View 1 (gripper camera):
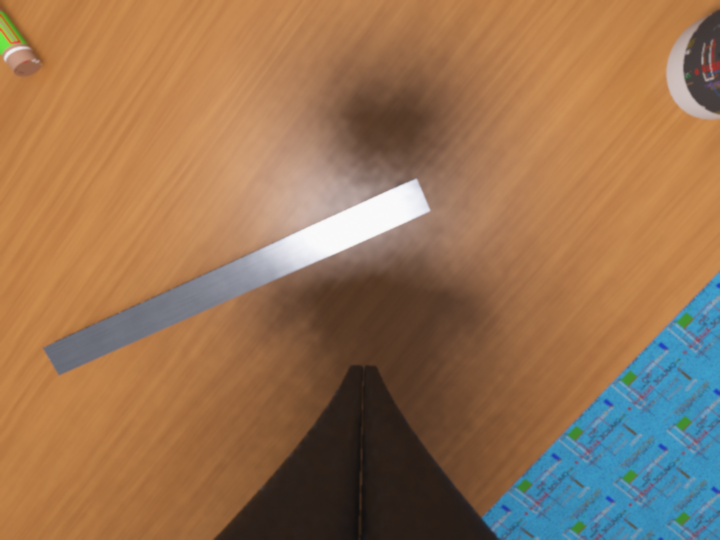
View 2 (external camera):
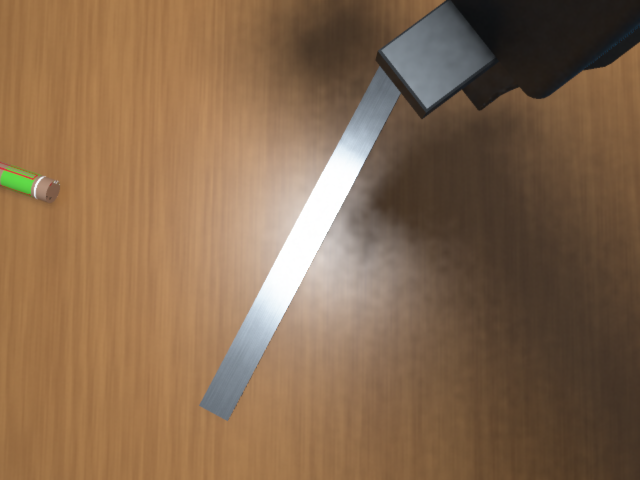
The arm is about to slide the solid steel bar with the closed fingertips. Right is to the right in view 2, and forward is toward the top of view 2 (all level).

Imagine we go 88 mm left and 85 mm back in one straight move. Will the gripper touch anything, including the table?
No.
